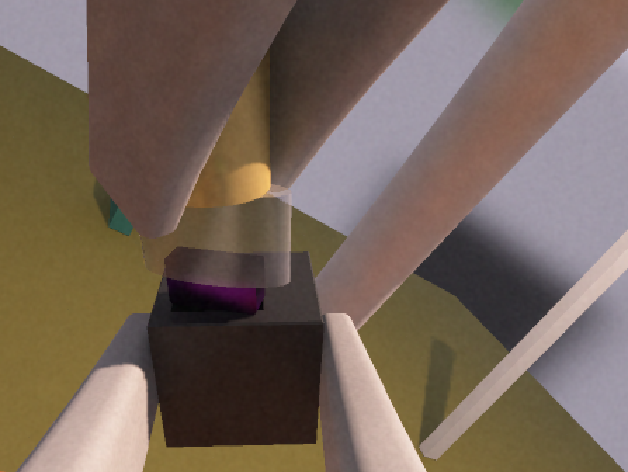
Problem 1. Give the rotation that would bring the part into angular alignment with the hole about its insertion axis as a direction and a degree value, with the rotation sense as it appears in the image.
anticlockwise 16 deg

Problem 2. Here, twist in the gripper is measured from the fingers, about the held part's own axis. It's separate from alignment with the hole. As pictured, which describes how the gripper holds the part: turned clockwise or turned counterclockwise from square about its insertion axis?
It's held turned counterclockwise from square.
